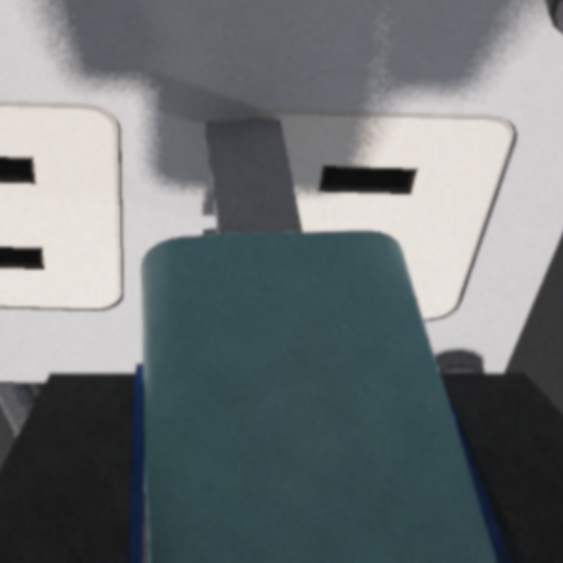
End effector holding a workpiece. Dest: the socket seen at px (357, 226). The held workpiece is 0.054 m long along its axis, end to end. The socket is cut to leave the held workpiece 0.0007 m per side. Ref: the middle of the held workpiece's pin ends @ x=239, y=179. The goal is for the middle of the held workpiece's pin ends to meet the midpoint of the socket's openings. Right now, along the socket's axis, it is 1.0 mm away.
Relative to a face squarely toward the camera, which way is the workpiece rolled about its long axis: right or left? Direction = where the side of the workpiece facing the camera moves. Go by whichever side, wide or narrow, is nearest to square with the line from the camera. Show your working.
Across its tip, its midline runs from x=203, y=180 to x=274, y=178
Square to the camera, that would run from x=203, y=184 to x=274, y=174
So it's rolled about 9° right
Final answer: right
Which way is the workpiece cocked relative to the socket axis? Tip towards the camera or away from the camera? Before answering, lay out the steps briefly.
Tip at x=239, y=179
30 mm back along its center line: x=284, y=481
If it were straight, that would be at x=248, y=503
The difference has a component of 17.1 px towards the camera
At about 7.02 px/mm, that's 17.1 / 7.02 = 2.4 mm
Its rear end leans asin(2.4 / 30) = 5° that way, so its tip points away from the camera
Final answer: away
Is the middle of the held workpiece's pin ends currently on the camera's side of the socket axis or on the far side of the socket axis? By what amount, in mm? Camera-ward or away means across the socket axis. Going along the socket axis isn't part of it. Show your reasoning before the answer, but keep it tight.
Tip at x=239, y=179, socket at x=357, y=226
Gap along the axis ≈ 1.0 mm
Pushed straight in, it lands at x=238, y=171
Its miss has a component of 63.0 px towards the camera
Scale that way ≈ 7.21 px/mm
Offset = 63.0 / 7.21 = 8.7 mm
Final answer: 8.7 mm to the camera's side
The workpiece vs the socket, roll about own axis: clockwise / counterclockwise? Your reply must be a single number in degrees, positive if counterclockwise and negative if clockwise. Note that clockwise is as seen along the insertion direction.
1
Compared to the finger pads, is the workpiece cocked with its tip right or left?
left
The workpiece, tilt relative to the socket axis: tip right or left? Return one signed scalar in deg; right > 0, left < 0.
-5
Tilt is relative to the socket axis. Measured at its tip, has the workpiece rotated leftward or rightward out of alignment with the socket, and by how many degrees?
Leftward, 5°
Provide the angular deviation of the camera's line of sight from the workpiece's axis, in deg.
43
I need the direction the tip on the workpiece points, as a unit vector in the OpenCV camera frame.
[-0.05, -0.63, 0.78]
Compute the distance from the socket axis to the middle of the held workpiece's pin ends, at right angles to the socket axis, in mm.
13.5
